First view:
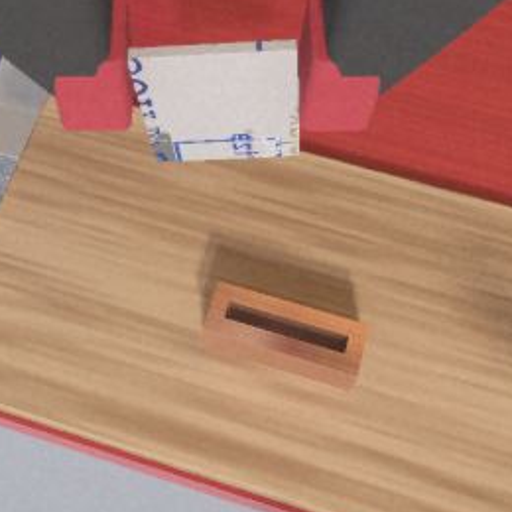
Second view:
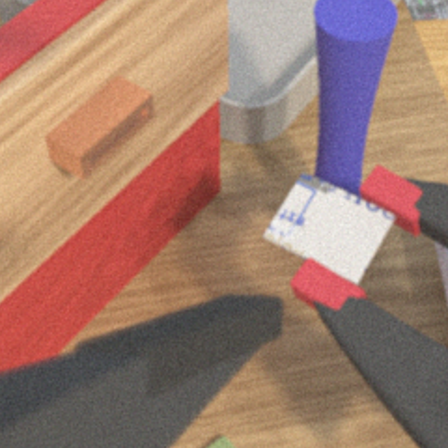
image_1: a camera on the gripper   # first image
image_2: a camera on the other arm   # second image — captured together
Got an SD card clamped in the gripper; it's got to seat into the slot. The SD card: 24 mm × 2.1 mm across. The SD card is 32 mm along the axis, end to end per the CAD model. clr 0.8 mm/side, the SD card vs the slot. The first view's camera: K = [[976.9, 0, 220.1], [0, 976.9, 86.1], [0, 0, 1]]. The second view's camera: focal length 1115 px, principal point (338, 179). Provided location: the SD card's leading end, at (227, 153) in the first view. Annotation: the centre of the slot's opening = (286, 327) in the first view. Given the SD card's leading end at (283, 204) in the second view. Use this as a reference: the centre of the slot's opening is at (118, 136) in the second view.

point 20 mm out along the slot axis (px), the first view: (291, 296)
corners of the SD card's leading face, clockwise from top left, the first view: (157, 151), (298, 144), (299, 156), (157, 162)
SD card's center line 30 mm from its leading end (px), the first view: (212, 56)
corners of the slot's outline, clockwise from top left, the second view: (89, 157), (146, 108), (146, 116), (90, 165)
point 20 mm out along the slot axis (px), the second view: (170, 166)
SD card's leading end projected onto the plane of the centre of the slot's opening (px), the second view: (154, 129)
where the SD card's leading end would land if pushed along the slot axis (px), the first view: (228, 258)

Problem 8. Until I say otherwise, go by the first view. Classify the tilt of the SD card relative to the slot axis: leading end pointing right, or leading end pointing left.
right

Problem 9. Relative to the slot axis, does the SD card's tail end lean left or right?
left

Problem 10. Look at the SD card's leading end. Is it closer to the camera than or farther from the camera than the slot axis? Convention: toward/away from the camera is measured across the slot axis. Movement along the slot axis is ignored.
farther

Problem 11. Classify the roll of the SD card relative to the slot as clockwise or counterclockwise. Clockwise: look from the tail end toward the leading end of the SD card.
counterclockwise

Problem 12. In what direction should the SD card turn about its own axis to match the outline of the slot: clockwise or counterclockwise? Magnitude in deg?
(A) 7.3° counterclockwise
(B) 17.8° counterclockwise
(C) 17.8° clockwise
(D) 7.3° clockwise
C

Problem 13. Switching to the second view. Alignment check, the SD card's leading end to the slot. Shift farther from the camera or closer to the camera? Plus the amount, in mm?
closer, 18 mm

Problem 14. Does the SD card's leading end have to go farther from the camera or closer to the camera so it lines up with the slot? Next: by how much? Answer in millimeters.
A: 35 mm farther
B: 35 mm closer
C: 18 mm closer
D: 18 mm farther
C
